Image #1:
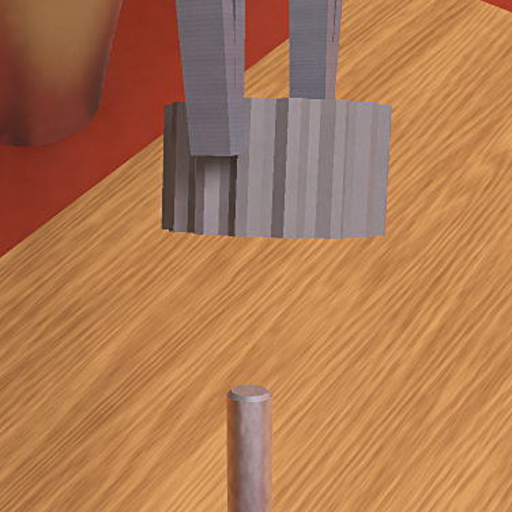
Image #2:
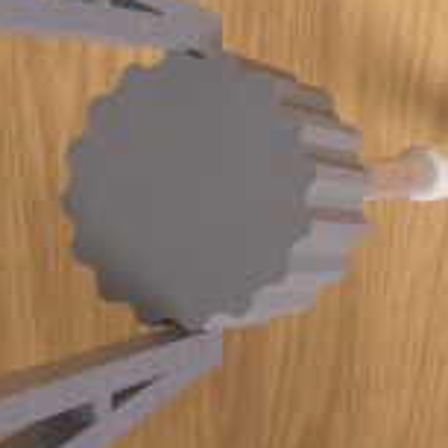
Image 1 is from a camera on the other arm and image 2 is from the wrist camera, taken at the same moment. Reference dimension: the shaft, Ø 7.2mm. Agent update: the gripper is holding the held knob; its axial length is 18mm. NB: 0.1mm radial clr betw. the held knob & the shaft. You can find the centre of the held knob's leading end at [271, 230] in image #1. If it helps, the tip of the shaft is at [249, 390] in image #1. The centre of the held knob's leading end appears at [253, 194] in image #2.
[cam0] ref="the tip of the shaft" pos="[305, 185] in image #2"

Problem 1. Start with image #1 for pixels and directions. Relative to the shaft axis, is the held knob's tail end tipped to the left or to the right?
Right

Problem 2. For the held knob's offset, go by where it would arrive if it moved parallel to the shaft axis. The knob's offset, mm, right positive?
3.2 mm

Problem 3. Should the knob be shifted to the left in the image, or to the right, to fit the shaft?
It should be shifted to the left.

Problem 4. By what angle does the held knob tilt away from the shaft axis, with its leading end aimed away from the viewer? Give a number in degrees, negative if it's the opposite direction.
-5
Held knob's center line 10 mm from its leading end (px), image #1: [273, 162]
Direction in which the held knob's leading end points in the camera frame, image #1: [-0.02, 0.99, 0.13]
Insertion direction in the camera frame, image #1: [0.03, 0.98, 0.21]
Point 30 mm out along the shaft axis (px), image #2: [211, 195]
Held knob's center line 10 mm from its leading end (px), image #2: [217, 190]
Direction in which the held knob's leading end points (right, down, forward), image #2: [0.26, 0.09, 0.96]
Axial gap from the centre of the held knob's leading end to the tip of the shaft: 2.54 cm
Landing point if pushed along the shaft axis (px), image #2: [327, 186]
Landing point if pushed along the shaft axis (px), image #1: [270, 393]
